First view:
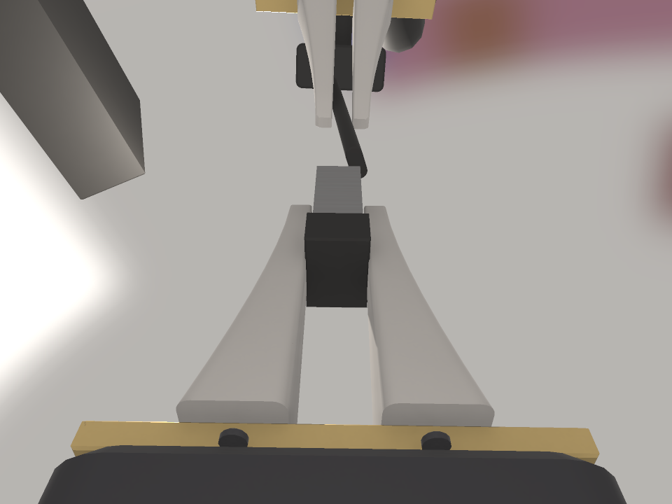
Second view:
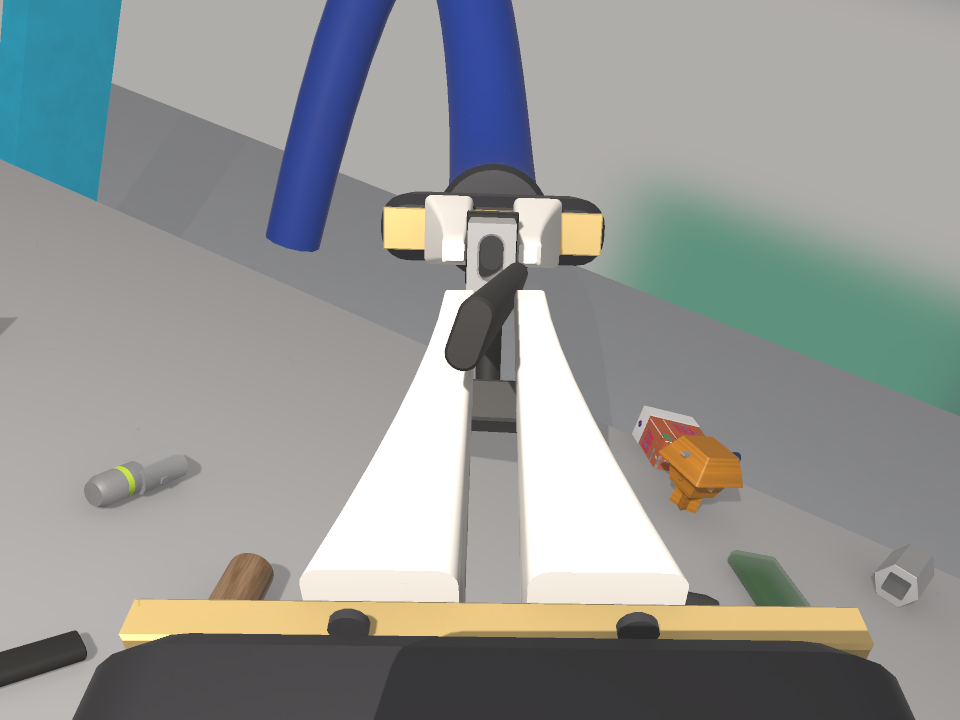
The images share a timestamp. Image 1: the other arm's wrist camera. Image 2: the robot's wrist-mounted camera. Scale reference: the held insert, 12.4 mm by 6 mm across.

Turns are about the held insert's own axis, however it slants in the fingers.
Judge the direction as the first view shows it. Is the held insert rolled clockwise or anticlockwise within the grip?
anticlockwise
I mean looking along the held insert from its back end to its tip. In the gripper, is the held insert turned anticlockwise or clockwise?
clockwise
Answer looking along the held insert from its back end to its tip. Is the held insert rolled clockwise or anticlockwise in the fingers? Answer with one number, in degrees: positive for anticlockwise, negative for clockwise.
-19.5
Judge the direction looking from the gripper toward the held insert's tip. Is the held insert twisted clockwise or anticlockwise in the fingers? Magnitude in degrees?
clockwise, 19.5°
